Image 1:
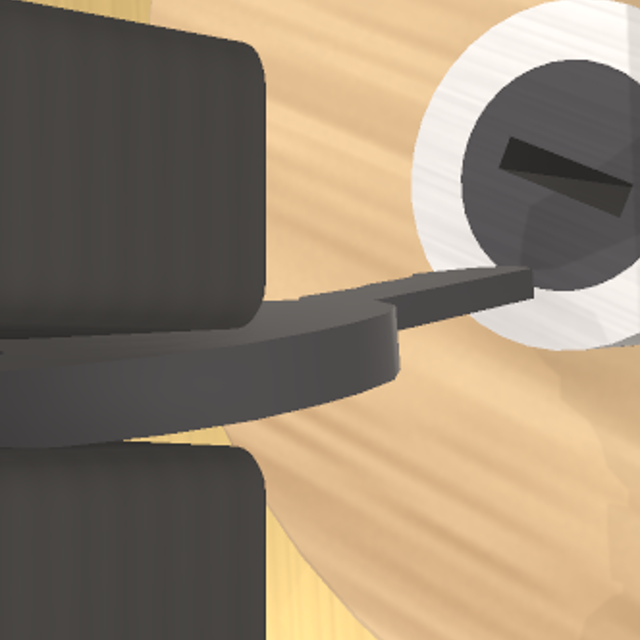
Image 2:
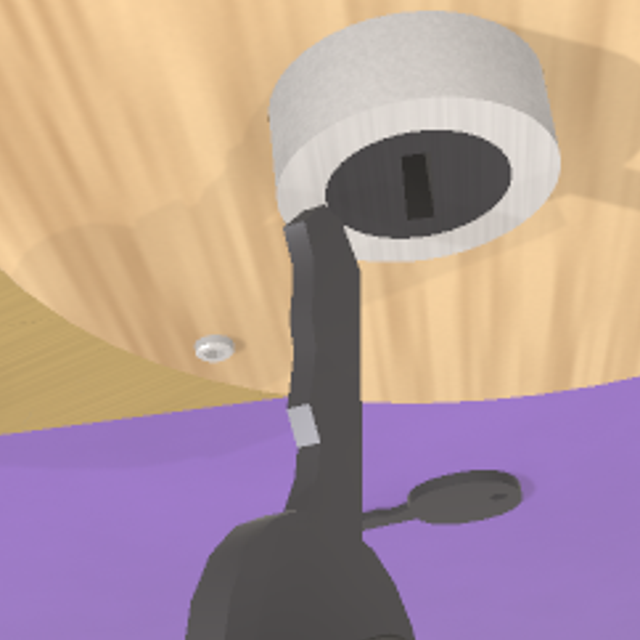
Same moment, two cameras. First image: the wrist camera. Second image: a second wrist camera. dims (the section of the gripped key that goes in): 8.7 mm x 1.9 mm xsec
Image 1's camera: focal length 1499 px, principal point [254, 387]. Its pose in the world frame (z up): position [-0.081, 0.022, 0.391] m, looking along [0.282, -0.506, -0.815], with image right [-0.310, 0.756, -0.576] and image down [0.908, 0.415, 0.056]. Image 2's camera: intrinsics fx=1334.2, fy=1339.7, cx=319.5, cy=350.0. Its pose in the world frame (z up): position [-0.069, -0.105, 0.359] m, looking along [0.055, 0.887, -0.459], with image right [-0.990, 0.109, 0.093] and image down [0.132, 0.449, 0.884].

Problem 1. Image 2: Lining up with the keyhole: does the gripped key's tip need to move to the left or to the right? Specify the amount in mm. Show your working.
Leading end at [322, 215], keyhole at [418, 187]
Gap along the axis ≈ 2.1 mm
Pushed straight in, it lands at [319, 193]
Its miss has a component of 98.5 px to the left
Scale that way ≈ 12.79 px/mm
Offset = 98.5 / 12.79 = 7.7 mm
Answer: right, 7.7 mm
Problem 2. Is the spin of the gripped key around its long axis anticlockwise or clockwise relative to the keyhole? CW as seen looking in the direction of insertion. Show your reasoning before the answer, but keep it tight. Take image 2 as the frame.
Across its leading end, its midline runs from [311, 218] to [332, 212]
Matched to the keyhole, that would run from [310, 216] to [334, 214]
So it's rolled about 25° anticlockwise
Answer: anticlockwise
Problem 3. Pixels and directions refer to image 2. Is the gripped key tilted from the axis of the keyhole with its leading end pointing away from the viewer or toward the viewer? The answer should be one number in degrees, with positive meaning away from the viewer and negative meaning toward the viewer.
-1
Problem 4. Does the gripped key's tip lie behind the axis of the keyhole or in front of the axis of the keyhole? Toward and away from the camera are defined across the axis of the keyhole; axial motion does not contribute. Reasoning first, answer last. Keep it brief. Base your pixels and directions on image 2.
Image 2: leading end at [322, 215], keyhole at [418, 187]
Image 1: leading end at [492, 281], keyhole at [564, 176]
Let g be the gap along the axis, d the offset away from image 2's camera, and s the offset to the right in image 2
s ≈ -7.7 mm
In image 2 it looks 0.9 mm out along the axis: 0.83 g + 0.55 d + 0.02 s = 0.9
In image 1 it looks 3.4 mm out along the axis: 0.41 g - 0.89 d - 0.2 s = 3.4
Solving: g = 2.0 mm, d = -1.2 mm
Answer: in front
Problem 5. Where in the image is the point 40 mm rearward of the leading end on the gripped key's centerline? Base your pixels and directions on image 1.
[63, 371]
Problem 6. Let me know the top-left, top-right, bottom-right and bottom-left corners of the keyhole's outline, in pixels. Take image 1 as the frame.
[510, 136], [633, 184], [620, 218], [498, 168]
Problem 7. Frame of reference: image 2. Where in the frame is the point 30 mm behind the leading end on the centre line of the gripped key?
[319, 596]
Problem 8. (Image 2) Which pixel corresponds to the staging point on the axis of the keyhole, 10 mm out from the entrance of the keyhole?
[435, 298]
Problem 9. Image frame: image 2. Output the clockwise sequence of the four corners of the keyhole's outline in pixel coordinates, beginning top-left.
[401, 155], [430, 151], [434, 216], [407, 220]
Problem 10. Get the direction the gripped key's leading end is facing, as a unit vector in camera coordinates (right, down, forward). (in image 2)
[0.01, -0.90, 0.44]
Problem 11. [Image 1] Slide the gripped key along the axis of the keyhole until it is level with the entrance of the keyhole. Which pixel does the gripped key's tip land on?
[506, 281]
